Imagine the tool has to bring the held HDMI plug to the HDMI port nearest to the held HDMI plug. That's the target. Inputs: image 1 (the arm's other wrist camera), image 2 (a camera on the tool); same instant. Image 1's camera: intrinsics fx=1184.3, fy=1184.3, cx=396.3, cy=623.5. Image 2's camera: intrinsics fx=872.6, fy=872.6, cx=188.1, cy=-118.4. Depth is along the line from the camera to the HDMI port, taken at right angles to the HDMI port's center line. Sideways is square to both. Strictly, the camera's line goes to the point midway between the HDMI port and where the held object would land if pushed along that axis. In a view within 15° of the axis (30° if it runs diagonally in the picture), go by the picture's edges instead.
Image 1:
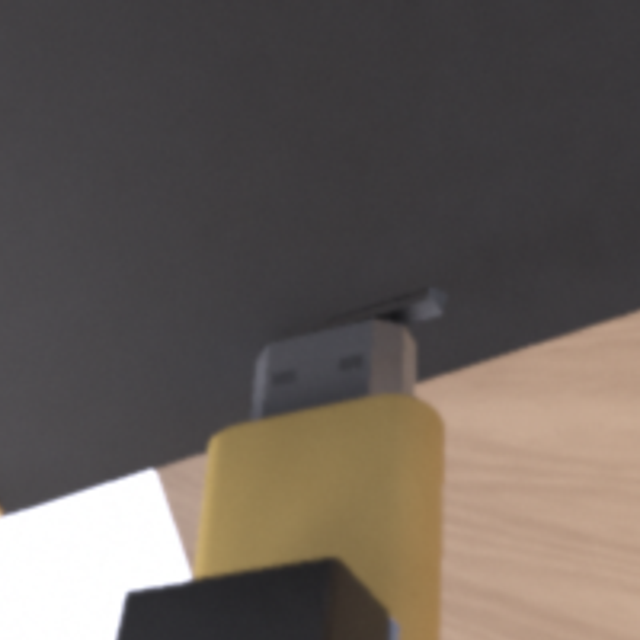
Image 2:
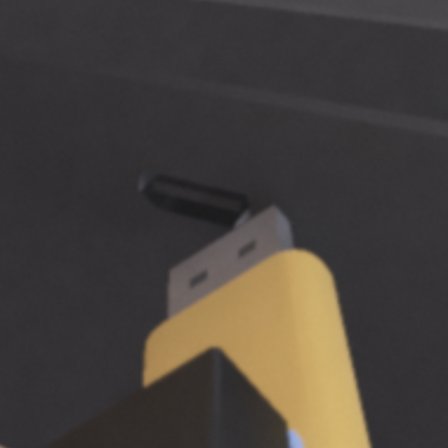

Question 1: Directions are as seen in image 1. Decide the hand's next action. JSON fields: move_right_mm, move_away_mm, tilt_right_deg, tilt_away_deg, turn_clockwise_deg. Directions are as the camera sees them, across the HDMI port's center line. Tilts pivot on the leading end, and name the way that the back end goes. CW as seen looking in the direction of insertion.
{"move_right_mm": 4.7, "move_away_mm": 5.2, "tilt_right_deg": 25, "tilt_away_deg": 14, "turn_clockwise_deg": 31}
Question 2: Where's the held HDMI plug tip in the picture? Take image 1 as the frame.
(331, 345)
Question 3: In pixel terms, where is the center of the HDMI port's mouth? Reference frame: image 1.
(378, 318)
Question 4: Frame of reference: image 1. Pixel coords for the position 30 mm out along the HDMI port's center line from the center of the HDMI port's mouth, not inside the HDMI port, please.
(532, 599)
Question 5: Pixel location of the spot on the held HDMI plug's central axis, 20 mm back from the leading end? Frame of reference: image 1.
(316, 549)
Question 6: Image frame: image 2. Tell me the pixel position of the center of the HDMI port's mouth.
(192, 200)
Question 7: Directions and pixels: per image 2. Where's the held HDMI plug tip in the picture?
(233, 250)
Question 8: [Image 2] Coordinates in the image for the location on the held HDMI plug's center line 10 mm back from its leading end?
(238, 320)
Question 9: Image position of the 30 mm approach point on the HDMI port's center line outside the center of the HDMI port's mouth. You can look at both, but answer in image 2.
(25, 399)
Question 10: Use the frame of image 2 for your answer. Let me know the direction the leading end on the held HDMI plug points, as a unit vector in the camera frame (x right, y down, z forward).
[0.00, -0.28, 0.96]
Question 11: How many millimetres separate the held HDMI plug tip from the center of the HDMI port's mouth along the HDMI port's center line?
3 mm
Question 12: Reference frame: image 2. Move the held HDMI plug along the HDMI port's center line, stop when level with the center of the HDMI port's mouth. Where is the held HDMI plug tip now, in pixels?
(244, 234)
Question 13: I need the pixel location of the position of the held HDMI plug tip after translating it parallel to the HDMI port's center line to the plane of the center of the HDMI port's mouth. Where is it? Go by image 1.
(317, 318)
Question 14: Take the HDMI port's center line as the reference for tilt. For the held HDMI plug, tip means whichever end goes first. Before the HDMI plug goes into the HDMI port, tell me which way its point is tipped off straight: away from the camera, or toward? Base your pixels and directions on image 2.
Away
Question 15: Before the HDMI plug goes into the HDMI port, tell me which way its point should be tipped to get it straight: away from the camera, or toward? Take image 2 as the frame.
Toward
